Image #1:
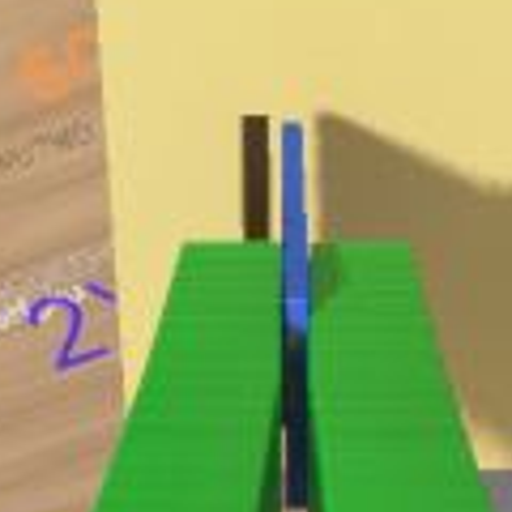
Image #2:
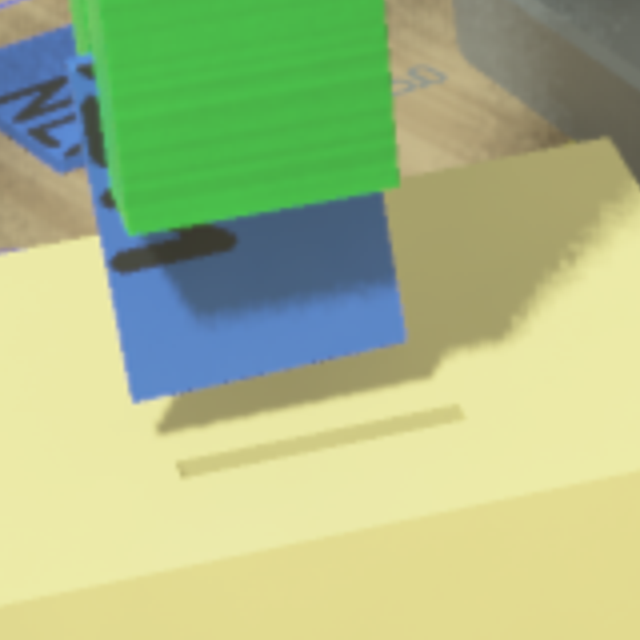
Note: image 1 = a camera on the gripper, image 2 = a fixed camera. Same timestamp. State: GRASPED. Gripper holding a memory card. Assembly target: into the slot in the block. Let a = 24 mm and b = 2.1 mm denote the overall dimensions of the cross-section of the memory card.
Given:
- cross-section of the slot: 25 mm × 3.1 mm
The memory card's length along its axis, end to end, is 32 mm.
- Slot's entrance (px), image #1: [256, 214]
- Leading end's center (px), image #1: [290, 220]
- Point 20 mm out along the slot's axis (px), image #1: [252, 325]
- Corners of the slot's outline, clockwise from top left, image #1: [240, 115], [269, 116], [270, 305], [243, 305]
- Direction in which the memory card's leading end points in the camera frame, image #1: [-0.04, -0.53, 0.85]
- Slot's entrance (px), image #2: [321, 440]
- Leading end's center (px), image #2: [268, 368]
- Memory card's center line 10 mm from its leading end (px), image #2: [250, 266]
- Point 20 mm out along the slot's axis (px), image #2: [294, 235]
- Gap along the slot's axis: 6 mm
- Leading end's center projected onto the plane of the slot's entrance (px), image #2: [276, 427]
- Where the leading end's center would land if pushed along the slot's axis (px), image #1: [290, 190]
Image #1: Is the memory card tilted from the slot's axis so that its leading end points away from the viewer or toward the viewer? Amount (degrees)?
2° away
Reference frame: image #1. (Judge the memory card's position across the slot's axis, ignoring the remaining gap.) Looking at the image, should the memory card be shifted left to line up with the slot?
Yes
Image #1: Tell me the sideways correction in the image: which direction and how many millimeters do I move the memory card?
Left, 4 mm
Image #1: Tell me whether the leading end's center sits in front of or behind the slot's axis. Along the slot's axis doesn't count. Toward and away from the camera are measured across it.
In front
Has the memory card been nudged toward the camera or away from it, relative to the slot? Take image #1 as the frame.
Toward it
